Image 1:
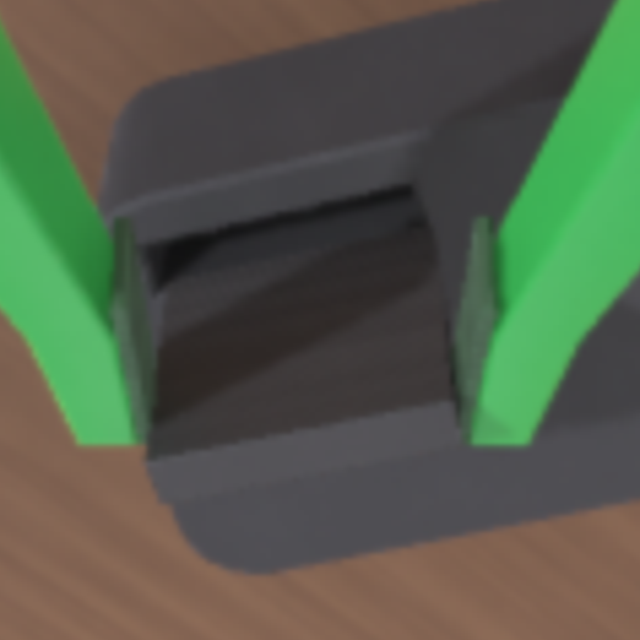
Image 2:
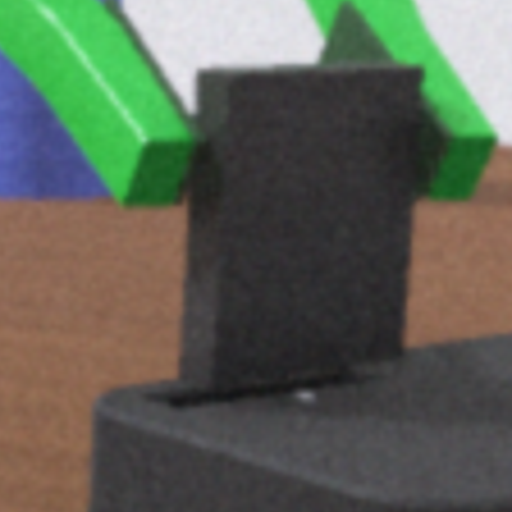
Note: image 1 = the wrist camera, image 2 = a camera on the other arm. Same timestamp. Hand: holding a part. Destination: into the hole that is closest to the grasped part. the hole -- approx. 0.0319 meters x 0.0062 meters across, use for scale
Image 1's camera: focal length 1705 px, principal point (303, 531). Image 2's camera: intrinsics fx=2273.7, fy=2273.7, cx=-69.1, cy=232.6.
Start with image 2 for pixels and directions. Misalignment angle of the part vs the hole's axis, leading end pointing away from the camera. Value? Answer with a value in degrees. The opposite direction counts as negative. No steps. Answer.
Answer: 1
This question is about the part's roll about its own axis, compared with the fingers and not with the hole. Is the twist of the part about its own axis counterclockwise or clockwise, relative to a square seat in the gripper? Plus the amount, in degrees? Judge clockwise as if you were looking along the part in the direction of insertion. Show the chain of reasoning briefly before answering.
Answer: Across its leading end, its midline runs from (277, 363) to (310, 373)
Square in the fingers, that would run from (281, 362) to (306, 373)
So it's rolled about 14° counterclockwise
=> counterclockwise, 14°
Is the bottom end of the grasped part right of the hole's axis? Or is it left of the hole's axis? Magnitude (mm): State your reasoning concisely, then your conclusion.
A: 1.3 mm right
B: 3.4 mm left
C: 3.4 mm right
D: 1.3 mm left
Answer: Leading end at (293, 368), hole at (263, 386)
Gap along the axis ≈ 2.7 mm
Pushed straight in, it lands at (292, 390)
Its miss has a component of 29.5 px right
Scale that way ≈ 8.59 px/mm
Offset = 29.5 / 8.59 = 3.4 mm
=> C
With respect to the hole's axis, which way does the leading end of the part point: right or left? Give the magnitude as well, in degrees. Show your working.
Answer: Leading end at (293, 368)
30 mm back along its center line: (310, 113)
If it were straight, that would be at (308, 113)
The difference has a component of 1.5 px right
At about 8.8 px/mm, that's 1.5 / 8.8 = 0.2 mm
Its tail end leans asin(0.2 / 30) = 0° that way
=> 0°
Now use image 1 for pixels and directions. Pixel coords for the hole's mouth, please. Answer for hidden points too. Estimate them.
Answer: (283, 242)
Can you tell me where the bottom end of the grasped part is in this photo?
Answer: (304, 273)
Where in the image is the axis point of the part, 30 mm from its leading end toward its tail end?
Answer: (303, 423)
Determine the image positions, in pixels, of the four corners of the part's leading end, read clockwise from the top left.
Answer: (167, 281), (432, 223), (442, 265), (180, 321)
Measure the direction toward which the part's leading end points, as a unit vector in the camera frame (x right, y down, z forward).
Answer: [0.00, -0.62, 0.78]
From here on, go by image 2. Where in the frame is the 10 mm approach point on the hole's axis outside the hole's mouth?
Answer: (267, 303)
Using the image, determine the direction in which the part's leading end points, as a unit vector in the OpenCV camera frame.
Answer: [-0.04, 0.98, 0.17]
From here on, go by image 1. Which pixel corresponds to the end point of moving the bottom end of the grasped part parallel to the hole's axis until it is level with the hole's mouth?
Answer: (304, 262)
